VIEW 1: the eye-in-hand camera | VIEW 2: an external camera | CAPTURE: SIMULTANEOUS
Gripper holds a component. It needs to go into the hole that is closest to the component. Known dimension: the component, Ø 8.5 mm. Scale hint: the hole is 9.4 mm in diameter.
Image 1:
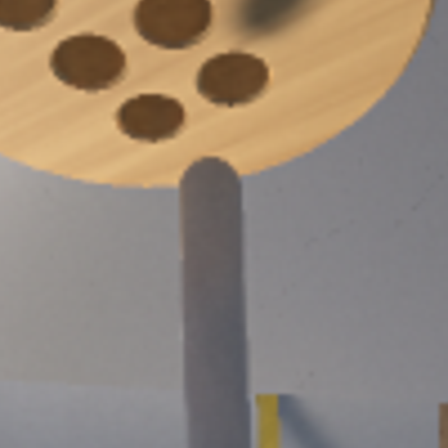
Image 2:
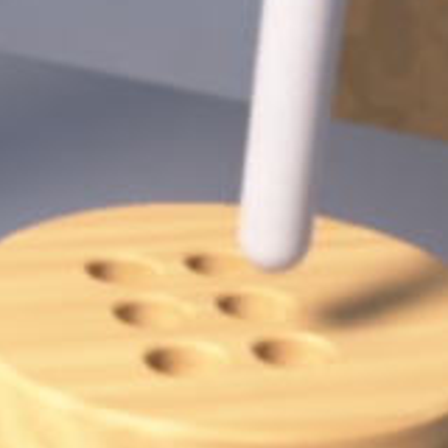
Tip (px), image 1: (209, 162)
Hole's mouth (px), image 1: (233, 80)
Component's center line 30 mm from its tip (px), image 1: (216, 378)
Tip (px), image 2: (270, 270)
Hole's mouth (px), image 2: (293, 350)
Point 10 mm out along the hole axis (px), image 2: (302, 272)
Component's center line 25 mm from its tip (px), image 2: (297, 58)
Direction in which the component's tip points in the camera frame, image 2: [-0.06, 0.83, 0.56]
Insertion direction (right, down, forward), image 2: [-0.04, 0.84, 0.54]
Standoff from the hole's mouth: 10 mm
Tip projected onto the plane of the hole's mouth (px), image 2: (262, 351)
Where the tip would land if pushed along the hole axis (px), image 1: (208, 90)
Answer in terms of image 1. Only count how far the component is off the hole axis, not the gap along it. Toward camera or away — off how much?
2 mm away from the camera.
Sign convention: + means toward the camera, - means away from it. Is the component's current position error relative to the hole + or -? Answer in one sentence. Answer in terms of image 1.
The error is -.
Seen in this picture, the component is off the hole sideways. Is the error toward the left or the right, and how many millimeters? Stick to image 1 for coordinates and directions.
Toward the left, 3 mm
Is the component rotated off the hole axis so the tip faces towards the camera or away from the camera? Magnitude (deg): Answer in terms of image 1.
Towards, 1 deg
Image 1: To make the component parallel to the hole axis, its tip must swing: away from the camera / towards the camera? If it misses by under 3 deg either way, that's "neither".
neither
